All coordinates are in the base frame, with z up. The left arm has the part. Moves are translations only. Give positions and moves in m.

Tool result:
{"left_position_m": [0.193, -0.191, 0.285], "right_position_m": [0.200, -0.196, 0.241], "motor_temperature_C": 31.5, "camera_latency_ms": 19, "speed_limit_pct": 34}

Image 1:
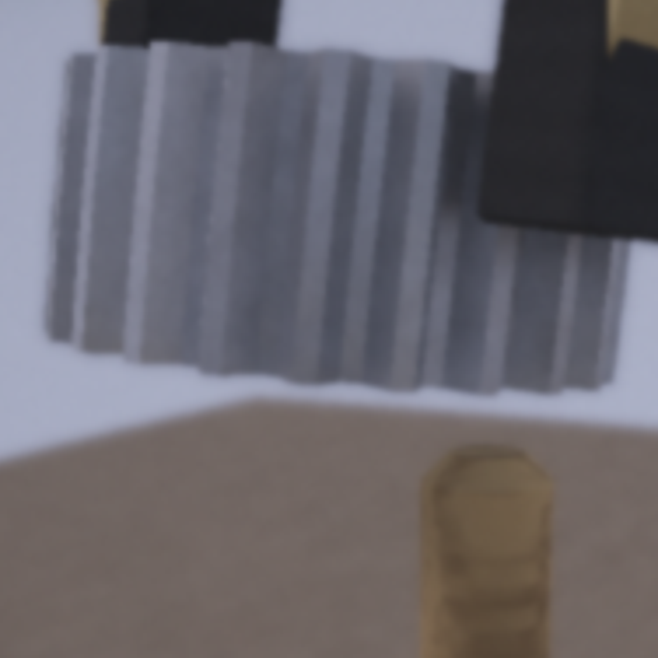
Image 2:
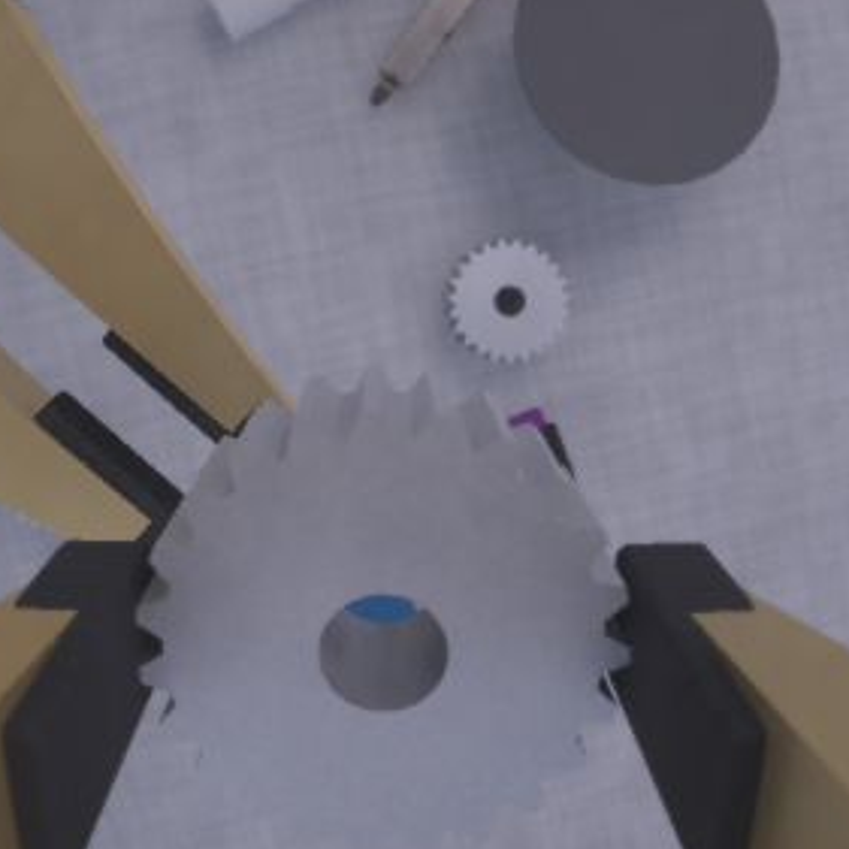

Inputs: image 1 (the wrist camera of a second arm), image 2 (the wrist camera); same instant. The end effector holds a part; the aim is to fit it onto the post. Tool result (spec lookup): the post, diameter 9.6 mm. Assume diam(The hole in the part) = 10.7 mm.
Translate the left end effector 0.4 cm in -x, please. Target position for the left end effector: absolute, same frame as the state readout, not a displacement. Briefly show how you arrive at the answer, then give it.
Now at [0.193, -0.191, 0.285]
Move by [-0.004, 0.000, 0.000]
x: 0.193 - 0.004 = 0.189
y: -0.191 + 0.000 = -0.191
z: 0.285 + 0.000 = 0.285
Answer: [0.189, -0.191, 0.285]
